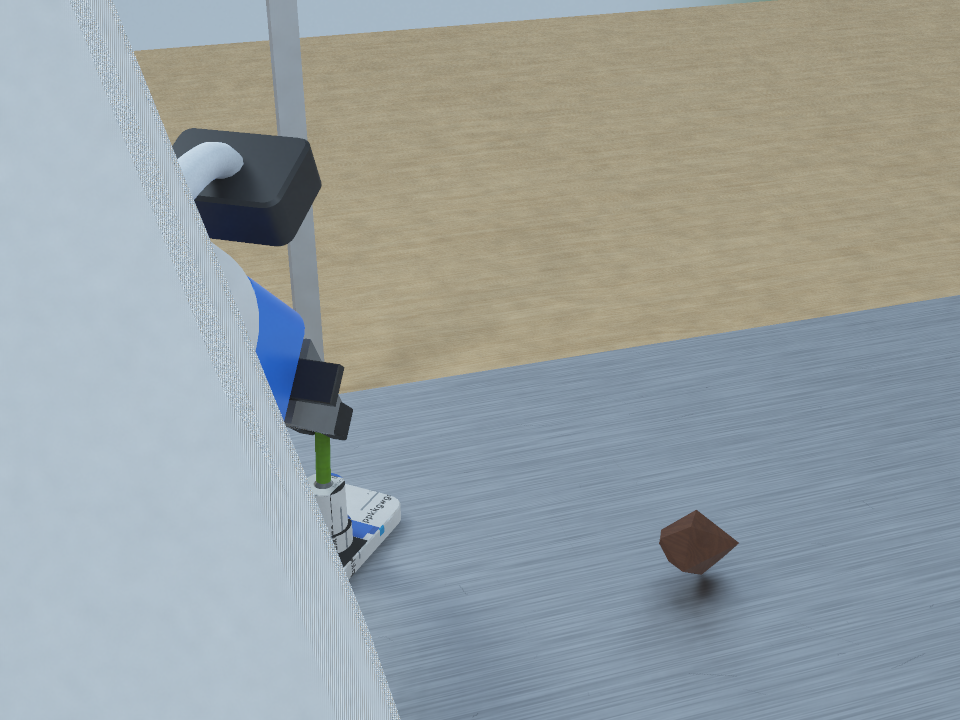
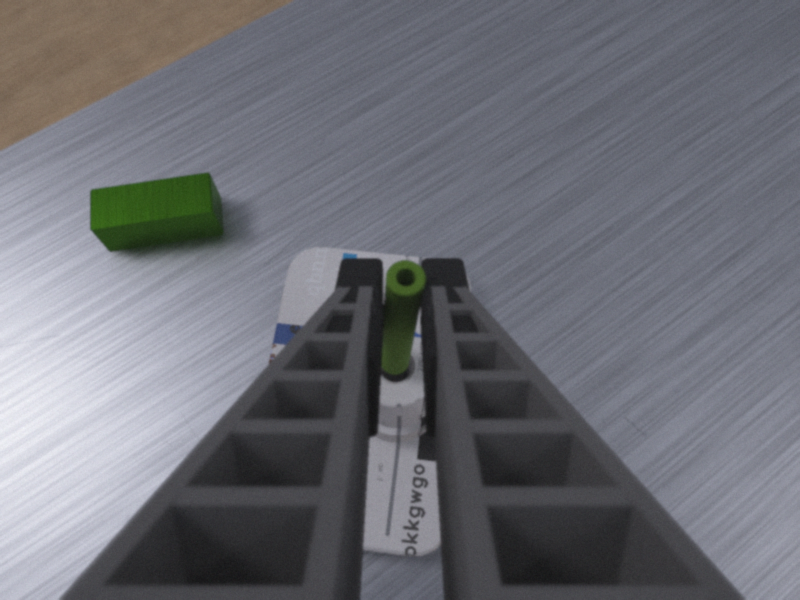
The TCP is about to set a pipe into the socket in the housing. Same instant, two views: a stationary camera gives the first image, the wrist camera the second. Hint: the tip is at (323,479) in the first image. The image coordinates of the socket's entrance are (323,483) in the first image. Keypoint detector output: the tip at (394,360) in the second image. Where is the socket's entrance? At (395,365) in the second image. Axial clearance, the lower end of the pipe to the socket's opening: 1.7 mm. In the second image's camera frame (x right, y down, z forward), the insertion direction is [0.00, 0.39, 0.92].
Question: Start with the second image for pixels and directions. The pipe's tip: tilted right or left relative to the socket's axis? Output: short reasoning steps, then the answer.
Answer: Tip at (394,360)
30 mm back along its center line: (400,316)
If it were straight, that would be at (393,316)
The difference has a component of 7.3 px right
At about 4.67 px/mm, that's 7.3 / 4.67 = 1.6 mm
Its top leans asin(1.6 / 30) = 3° that way, so its tip points left
=> Left
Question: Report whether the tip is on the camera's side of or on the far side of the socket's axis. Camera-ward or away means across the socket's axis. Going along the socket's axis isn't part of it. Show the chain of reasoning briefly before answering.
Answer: The second image: tip at (394,360), socket at (395,365)
The first image: tip at (323,479), socket at (323,483)
Let g be the gap along the axis, d the offset away from the second image's camera, and s the offset to the right in the second image
s ≈ -0.2 mm
In the second image it looks 1.4 mm out along the axis: 0.31 g + 0.95 d = 1.4
In the first image it looks 1.9 mm out along the axis: 0.84 g + 0.49 d - 0.23 s = 1.9
Solving: g = 1.7 mm, d = 0.9 mm
=> Far side
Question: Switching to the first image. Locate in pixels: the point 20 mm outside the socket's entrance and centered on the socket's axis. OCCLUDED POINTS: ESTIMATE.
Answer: (320,449)
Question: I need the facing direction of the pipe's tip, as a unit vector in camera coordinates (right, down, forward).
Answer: [-0.04, 0.88, 0.48]
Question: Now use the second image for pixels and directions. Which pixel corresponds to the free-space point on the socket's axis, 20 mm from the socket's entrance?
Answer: (395,339)
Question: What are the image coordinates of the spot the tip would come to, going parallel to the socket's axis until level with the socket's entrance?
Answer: (394,362)
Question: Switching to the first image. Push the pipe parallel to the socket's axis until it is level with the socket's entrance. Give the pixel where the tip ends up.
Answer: (323,482)
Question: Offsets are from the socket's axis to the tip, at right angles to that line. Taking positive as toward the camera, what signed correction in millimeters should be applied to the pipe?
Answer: +0.9 mm
